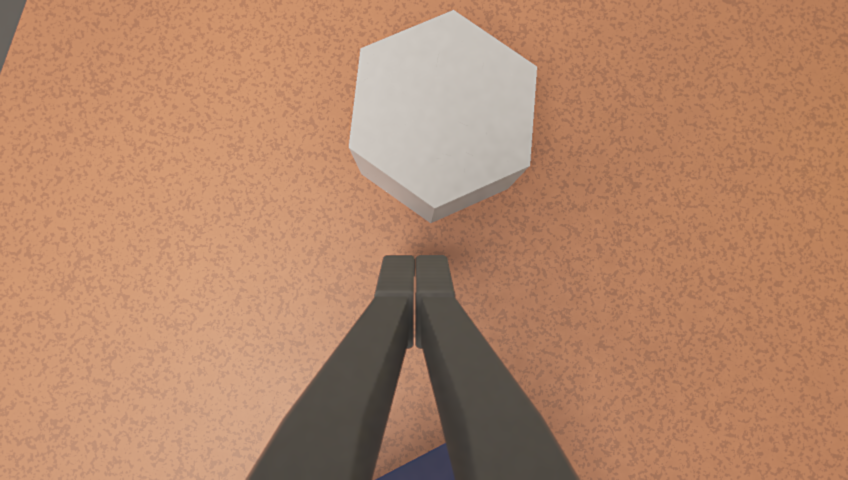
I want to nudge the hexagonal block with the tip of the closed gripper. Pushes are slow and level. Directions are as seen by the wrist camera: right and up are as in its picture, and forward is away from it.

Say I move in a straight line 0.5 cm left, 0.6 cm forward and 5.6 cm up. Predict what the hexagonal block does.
It slides, and turns clockwise by about 20° (seen from above).

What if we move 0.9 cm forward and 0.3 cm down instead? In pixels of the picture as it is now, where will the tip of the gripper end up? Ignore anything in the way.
(415, 285)

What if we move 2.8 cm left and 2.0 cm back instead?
(314, 285)
